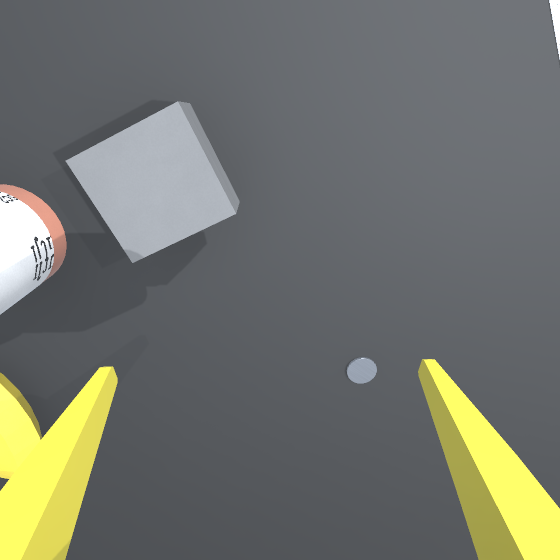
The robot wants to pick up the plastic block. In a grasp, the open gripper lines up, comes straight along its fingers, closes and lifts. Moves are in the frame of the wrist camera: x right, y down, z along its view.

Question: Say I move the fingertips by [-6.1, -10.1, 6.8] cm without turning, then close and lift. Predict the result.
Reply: It slips out as the fingers close.

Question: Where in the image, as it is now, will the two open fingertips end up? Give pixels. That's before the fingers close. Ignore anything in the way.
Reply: [42, 113] and [233, 112]

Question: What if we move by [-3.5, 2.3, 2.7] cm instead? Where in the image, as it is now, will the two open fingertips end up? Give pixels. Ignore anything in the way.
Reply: [47, 421] and [295, 415]

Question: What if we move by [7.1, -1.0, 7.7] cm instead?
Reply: [333, 312] and [511, 309]
